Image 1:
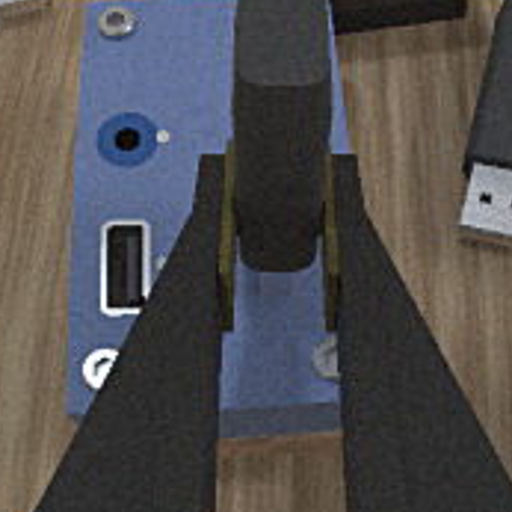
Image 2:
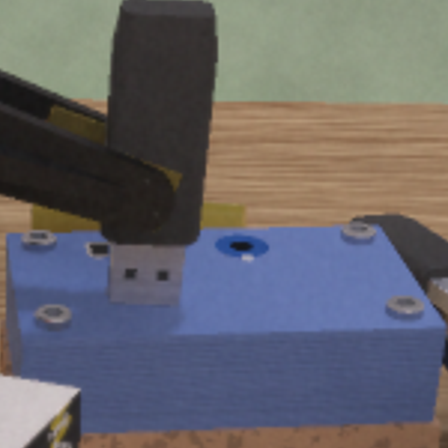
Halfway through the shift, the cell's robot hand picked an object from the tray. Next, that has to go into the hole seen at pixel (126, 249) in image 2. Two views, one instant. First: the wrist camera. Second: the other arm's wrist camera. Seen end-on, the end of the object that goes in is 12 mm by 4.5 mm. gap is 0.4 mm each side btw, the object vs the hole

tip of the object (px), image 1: [276, 257]
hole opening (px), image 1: [125, 266]
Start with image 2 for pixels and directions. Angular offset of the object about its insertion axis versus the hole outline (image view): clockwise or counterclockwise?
clockwise
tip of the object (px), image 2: [143, 299]
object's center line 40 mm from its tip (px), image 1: [281, 85]
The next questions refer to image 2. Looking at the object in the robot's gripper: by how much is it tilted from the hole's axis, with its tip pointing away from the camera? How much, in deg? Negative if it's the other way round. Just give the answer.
1
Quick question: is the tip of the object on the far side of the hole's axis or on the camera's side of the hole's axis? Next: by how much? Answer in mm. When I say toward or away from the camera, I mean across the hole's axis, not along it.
camera's side, 21 mm
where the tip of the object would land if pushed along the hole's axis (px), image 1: [276, 258]
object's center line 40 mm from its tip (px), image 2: [163, 67]
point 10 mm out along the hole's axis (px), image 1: [113, 236]
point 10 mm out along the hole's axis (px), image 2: [128, 196]
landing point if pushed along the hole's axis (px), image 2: [142, 301]
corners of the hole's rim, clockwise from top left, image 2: [89, 243], [160, 242], [164, 254], [92, 256]
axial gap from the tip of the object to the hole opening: 0 mm
